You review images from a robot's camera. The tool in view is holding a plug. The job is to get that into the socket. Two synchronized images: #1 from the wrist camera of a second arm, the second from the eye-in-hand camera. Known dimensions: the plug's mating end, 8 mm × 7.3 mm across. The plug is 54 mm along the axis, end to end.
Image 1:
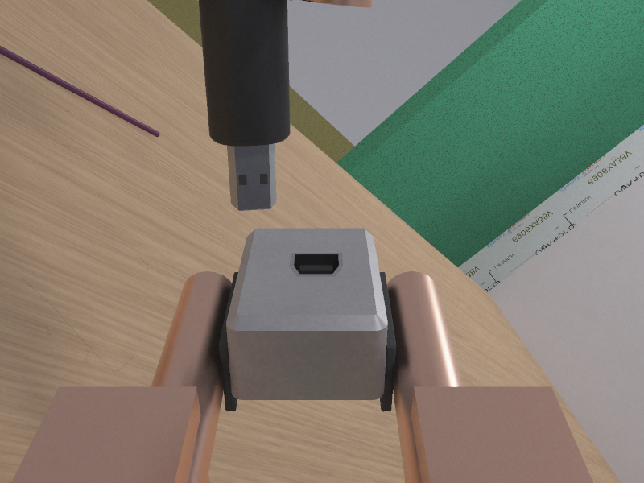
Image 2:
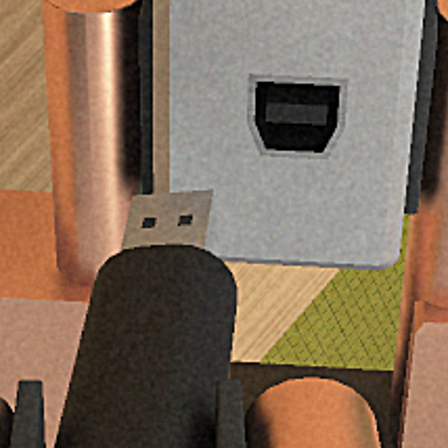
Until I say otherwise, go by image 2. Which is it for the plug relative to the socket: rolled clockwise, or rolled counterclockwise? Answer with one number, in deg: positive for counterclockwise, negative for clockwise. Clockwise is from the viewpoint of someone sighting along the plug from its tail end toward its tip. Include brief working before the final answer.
Across its tip, its midline runs from (138, 225) to (218, 220)
Matched to the socket, that would run from (138, 220) to (218, 225)
So it's rolled about 9° counterclockwise
Answer: 9

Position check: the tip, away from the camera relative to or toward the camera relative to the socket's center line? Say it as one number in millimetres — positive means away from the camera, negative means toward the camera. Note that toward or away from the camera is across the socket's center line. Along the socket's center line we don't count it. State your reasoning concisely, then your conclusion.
Image 2: tip at (178, 222), socket at (296, 117)
Image 1: tip at (253, 202), socket at (316, 264)
Let g be the gap along the axis, d the offset away from image 2's camera, and s the offset to the right in image 2
s ≈ -10.6 mm
In image 2 it looks 11.2 mm out along the axis: 0.47 g + 0.88 d + 0.06 s = 11.2
In image 1 it looks 11.0 mm out along the axis: 0.88 g - 0.47 d - 0.04 s = 11.0
Solving: g = 14.9 mm, d = 5.5 mm
Answer: 5.5

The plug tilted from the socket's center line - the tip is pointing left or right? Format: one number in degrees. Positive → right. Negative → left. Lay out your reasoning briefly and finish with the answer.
Tip at (178, 222)
30 mm back along its center line: (145, 408)
If it were straight, that would be at (145, 408)
The difference has a component of 0.0 px right
At about 11.81 px/mm, that's 0.0 / 11.81 = 0.0 mm
Its tail end leans asin(0.0 / 30) = 0° that way
Answer: 0

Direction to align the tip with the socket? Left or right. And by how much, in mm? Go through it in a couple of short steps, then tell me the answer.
Tip at (178, 222), socket at (296, 117)
Gap along the axis ≈ 14.9 mm
Pushed straight in, it lands at (191, 149)
Its miss has a component of 100.0 px left
Scale that way ≈ 9.46 px/mm
Offset = 100.0 / 9.46 = 10.6 mm
Answer: right, 10.6 mm
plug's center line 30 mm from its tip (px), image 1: (244, 24)
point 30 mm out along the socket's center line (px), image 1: (315, 111)
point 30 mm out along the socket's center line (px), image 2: (284, 274)
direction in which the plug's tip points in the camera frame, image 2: [0.08, -0.58, 0.81]
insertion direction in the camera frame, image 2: [0.08, -0.58, 0.81]
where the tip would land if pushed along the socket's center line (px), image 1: (257, 275)
